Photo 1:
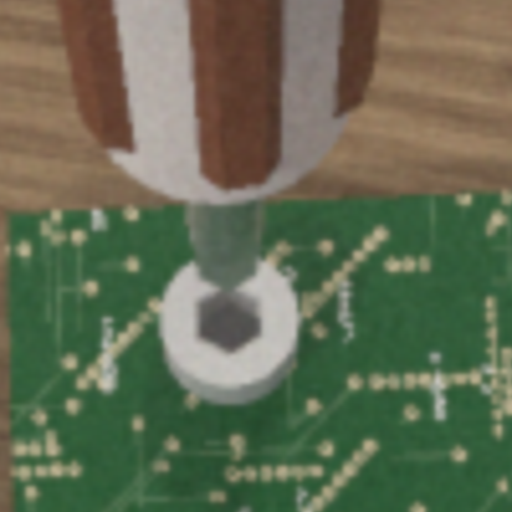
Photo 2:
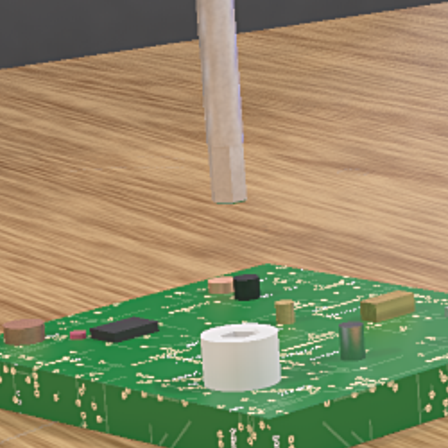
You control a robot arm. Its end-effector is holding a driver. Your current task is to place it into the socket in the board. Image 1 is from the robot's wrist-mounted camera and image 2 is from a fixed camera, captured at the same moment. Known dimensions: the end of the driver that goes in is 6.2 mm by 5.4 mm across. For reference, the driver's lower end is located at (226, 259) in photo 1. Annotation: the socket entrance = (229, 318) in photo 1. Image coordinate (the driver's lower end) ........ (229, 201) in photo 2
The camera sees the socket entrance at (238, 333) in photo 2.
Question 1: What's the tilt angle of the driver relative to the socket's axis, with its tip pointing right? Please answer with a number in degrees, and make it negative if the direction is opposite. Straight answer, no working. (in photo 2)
0

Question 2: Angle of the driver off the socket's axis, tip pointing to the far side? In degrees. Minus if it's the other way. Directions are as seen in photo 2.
0

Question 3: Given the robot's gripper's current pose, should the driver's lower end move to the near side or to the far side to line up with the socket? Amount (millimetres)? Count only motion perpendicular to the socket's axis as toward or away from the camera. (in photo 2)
Near side, 0.1 mm
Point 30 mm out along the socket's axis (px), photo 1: (225, 237)
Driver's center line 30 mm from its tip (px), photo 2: (216, 24)
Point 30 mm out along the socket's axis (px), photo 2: (226, 159)
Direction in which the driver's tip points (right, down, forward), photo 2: [0.07, 0.98, 0.21]
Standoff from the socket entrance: 22.7 mm
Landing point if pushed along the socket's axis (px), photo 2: (239, 332)
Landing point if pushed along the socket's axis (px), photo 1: (229, 319)

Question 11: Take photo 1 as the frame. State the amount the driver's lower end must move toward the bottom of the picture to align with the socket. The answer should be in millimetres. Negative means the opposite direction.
-0.1
